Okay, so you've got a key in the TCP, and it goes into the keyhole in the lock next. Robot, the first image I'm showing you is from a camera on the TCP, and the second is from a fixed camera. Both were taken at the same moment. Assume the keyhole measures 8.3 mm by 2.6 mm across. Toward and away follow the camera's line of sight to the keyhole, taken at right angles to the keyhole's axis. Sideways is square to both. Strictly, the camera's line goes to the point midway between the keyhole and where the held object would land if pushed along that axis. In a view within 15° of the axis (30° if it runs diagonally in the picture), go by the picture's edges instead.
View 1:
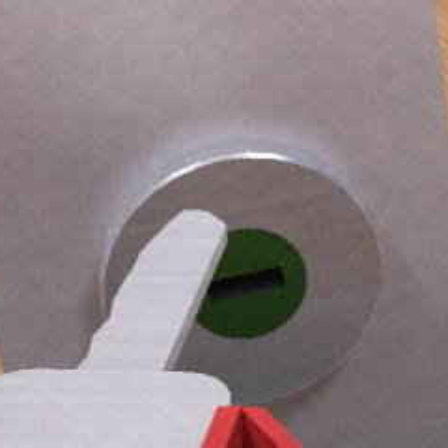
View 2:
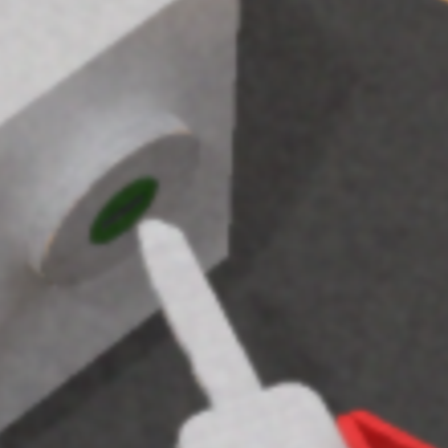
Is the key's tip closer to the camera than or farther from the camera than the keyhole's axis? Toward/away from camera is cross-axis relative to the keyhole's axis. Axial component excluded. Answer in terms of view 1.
Closer
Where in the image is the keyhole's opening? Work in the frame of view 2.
[123, 210]
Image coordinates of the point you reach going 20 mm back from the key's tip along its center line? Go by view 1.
[145, 321]
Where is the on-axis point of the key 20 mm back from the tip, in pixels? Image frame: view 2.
[206, 342]
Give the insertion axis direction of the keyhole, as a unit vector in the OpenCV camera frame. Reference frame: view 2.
[-0.63, -0.62, 0.46]
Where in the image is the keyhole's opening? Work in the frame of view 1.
[245, 284]
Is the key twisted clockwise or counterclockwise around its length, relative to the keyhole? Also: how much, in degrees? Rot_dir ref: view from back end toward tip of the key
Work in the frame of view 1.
7 degrees clockwise
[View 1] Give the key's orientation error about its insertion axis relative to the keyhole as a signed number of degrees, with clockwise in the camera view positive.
7°
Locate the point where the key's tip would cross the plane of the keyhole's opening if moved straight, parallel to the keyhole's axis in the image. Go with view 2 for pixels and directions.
[101, 179]
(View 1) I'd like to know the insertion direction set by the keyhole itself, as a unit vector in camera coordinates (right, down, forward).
[-0.28, -0.32, 0.90]
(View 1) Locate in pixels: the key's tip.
[195, 218]
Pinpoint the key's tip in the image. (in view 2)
[146, 224]
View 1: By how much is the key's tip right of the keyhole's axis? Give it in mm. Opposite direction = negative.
-3.7
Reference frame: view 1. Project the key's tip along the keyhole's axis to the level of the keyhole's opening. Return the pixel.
[188, 181]
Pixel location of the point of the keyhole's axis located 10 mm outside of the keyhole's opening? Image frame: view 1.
[255, 327]
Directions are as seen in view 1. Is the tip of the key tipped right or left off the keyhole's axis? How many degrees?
17 degrees right
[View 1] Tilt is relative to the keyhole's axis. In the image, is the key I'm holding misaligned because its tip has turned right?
Yes
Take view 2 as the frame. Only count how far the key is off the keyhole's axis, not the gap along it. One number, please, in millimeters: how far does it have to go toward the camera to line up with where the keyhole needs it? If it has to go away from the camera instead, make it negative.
-13.9 mm
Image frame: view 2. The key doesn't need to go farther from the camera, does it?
Yes, it does.
